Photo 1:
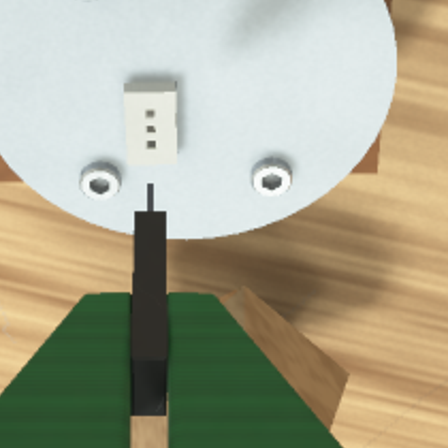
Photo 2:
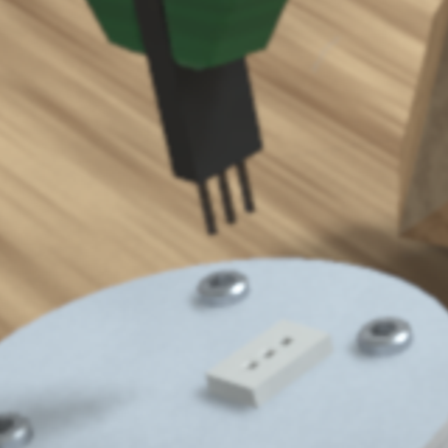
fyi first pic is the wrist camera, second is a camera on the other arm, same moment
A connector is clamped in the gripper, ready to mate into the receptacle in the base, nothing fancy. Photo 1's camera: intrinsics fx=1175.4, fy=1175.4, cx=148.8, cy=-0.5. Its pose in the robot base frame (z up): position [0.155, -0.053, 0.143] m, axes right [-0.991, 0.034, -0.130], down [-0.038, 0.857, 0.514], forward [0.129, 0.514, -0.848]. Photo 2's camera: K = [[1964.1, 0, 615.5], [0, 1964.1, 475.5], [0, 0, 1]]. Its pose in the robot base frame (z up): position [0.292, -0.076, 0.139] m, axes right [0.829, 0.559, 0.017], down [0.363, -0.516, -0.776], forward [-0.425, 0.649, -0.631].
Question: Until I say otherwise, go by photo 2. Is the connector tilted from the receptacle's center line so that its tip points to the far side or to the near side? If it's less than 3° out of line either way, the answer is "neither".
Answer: neither

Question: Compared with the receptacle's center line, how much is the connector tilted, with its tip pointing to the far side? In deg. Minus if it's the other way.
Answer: 0

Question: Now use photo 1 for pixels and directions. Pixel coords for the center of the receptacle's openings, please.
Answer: x=151, y=129

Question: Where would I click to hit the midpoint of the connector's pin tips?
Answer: x=150, y=202

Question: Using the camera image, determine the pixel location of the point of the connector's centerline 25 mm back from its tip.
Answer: x=149, y=370

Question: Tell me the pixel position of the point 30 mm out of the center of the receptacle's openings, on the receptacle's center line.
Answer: x=150, y=299

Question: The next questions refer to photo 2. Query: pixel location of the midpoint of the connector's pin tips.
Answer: x=231, y=222

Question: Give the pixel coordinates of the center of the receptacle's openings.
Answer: x=268, y=353

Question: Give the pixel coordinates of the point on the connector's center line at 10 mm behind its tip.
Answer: x=211, y=127

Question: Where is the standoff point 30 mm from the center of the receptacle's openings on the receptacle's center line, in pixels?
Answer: x=207, y=77

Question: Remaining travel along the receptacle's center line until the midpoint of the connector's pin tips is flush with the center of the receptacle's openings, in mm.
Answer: 15.3 mm

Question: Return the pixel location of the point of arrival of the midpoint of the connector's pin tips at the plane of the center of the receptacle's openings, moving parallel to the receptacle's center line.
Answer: x=261, y=357

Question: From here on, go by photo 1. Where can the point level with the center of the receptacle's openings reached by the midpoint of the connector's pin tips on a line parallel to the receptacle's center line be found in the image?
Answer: x=151, y=123
